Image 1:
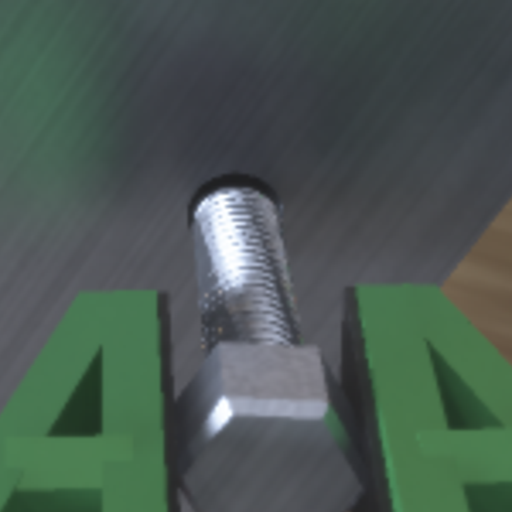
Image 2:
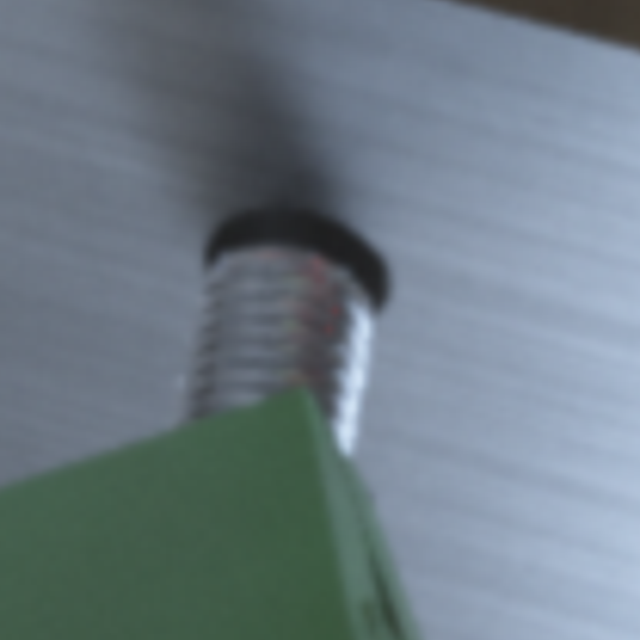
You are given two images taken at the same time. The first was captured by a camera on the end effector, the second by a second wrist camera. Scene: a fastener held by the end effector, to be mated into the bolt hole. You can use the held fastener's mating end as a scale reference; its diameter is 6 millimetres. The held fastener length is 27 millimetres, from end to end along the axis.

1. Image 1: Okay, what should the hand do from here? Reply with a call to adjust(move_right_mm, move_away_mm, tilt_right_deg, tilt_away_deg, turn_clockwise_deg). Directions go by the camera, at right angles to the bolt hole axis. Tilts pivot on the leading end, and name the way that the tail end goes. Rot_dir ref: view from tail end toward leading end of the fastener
adjust(0.0, 0.1, 0, 0, 0)
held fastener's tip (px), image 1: [236, 224]
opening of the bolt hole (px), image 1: [235, 216]
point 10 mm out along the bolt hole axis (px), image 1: [246, 297]
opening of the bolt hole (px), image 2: [296, 271]
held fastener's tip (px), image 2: [287, 300]
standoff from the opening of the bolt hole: 1.3 mm
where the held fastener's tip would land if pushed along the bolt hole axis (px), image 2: [293, 272]
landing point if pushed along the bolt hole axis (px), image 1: [235, 214]
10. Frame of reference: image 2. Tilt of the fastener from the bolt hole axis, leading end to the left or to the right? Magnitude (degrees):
0°
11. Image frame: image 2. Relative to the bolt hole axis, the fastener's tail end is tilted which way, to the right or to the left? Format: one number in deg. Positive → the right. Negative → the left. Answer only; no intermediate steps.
0
